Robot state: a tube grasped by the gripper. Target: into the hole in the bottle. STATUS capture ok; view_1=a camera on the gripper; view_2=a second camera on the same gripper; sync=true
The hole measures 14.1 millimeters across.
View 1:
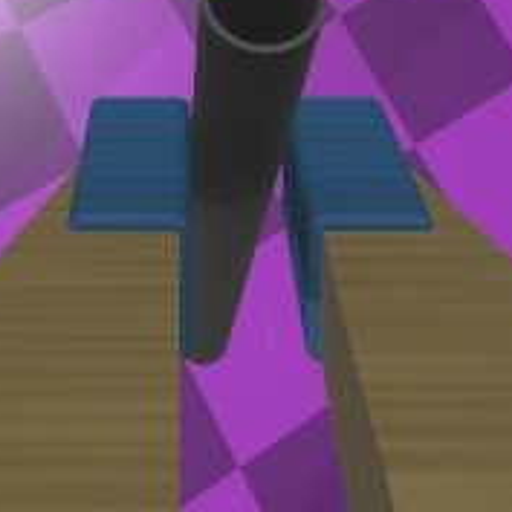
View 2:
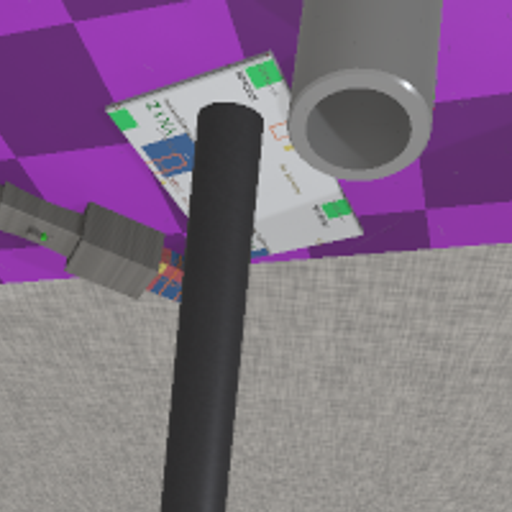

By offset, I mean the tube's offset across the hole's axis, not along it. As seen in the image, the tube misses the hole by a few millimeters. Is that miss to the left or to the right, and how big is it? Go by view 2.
To the left, 16.8 mm
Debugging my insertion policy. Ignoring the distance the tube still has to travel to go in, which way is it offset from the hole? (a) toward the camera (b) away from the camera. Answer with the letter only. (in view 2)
a
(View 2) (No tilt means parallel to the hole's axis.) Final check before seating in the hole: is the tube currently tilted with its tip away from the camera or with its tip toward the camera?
It is tilted with its tip 17° toward the camera.
